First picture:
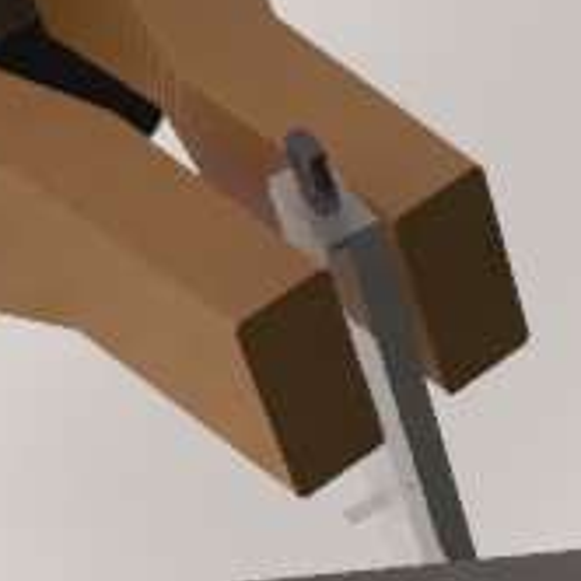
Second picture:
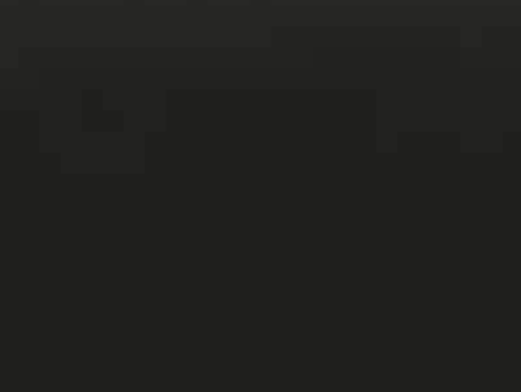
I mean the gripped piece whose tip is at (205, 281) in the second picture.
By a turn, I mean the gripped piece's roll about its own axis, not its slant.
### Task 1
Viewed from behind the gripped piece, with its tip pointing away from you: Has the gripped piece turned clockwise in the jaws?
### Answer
no
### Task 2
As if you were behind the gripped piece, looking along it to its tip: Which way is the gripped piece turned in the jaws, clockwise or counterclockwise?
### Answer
counterclockwise
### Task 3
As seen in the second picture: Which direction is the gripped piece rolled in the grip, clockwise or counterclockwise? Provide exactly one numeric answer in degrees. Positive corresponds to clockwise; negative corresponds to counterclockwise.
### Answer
-10
